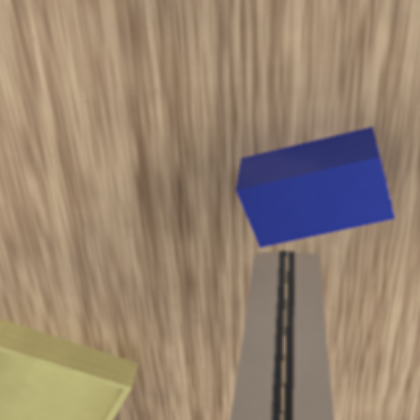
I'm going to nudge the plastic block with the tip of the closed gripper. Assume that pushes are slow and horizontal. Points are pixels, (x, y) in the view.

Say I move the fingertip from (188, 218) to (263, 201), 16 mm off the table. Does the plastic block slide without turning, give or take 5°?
Yes.
